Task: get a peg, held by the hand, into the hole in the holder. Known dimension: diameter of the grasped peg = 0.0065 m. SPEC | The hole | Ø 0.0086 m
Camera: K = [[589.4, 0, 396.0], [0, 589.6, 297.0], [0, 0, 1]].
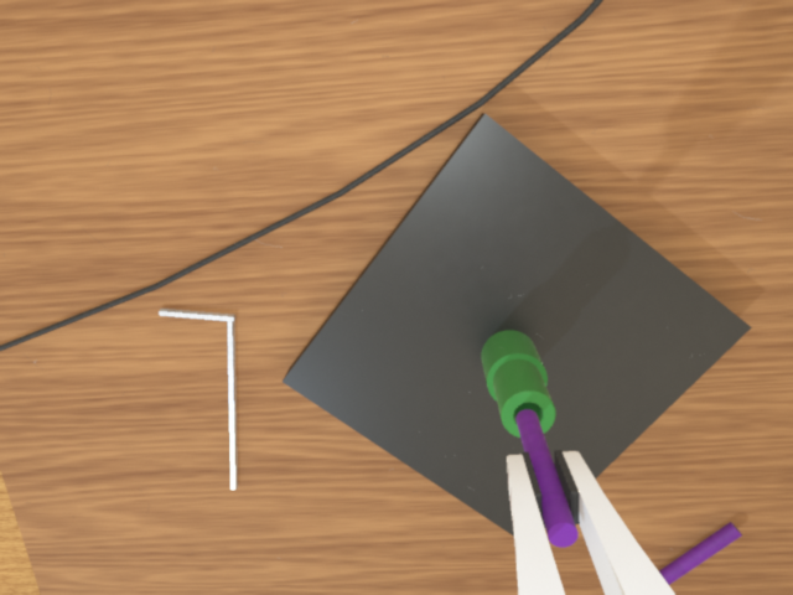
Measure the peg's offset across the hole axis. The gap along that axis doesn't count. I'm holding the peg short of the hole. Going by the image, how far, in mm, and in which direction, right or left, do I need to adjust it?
1 mm, right
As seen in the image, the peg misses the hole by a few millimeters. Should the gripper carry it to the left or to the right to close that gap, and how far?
To the right, 1 mm
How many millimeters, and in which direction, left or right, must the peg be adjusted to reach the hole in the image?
1 mm, right
